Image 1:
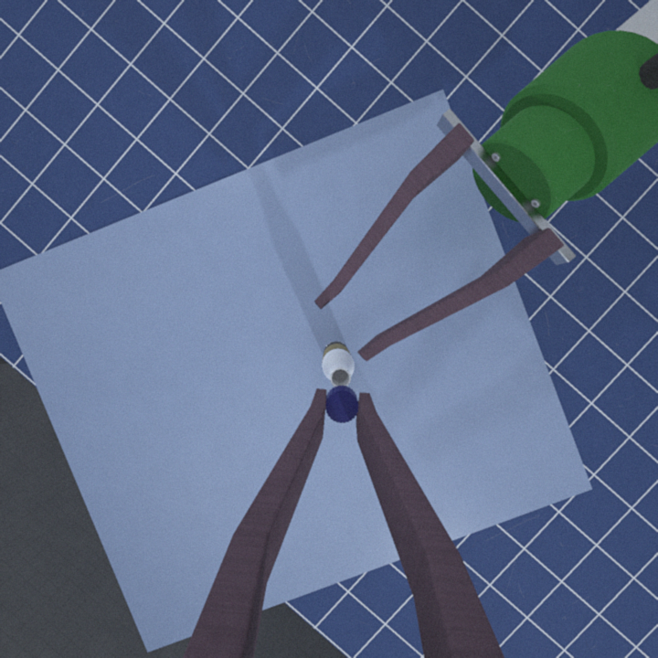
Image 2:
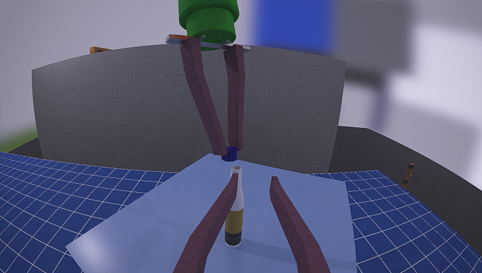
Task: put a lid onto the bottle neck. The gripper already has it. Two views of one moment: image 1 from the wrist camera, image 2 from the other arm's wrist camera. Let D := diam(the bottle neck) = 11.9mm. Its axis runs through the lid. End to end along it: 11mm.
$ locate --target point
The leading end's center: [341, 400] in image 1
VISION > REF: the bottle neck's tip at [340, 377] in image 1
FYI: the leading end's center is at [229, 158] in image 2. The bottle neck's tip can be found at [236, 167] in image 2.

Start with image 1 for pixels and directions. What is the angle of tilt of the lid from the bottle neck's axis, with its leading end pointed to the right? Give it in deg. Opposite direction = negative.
1
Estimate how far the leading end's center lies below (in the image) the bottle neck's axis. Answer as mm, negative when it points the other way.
11
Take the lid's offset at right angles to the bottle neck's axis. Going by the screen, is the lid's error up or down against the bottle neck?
The error is down on the screen.
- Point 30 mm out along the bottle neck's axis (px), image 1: [342, 389]
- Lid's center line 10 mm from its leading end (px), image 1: [341, 406]
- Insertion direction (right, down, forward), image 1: [0.02, -0.04, 1.00]
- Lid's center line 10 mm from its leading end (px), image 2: [229, 150]
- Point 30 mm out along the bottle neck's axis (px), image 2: [237, 141]
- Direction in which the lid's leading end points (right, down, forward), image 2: [-0.05, 0.96, 0.28]
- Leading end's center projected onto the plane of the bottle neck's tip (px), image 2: [229, 164]
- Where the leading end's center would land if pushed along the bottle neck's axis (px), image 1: [341, 397]
